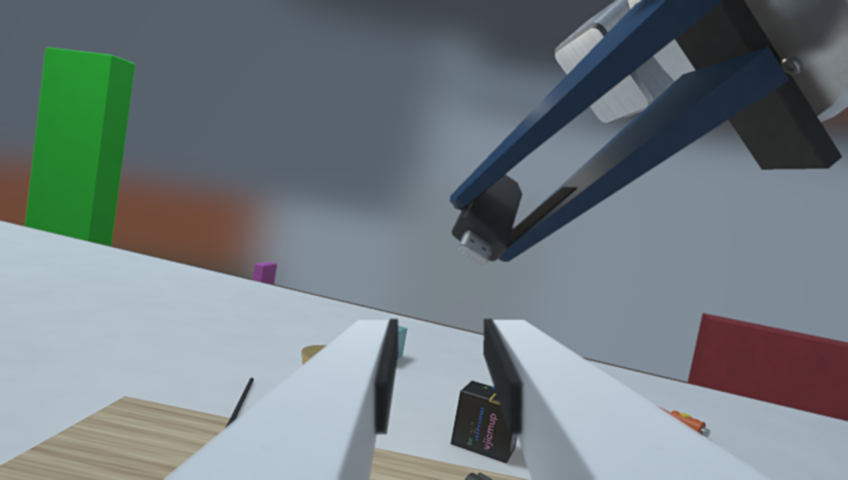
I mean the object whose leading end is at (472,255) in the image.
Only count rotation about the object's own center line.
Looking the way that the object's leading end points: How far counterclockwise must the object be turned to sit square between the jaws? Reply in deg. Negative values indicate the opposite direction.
17

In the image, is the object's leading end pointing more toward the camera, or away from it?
toward

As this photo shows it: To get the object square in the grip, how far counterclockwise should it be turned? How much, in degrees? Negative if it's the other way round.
-17

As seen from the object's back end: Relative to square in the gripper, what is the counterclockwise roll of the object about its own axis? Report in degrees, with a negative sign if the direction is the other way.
-17

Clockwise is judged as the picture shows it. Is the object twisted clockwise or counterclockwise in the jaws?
counterclockwise
